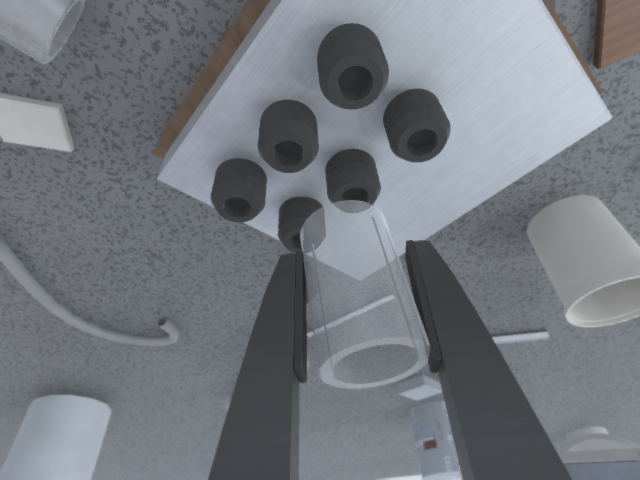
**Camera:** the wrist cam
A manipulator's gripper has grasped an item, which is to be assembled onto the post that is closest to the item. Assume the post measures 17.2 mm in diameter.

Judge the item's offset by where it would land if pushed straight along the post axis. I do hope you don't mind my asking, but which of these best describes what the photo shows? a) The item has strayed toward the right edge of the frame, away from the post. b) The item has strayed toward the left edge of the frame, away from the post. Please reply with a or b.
b

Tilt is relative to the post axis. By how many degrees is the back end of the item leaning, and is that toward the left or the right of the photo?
5°, toward the right.

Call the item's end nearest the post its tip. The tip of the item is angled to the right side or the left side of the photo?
It is angled to the left side.

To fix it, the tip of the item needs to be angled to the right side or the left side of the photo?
It needs to be angled to the right side.

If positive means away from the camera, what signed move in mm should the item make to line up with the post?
+8 mm

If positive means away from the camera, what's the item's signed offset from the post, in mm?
-8 mm

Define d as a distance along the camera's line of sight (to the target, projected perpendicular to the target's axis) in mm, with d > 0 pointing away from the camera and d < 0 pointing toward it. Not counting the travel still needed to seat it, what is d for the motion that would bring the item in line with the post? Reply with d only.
8
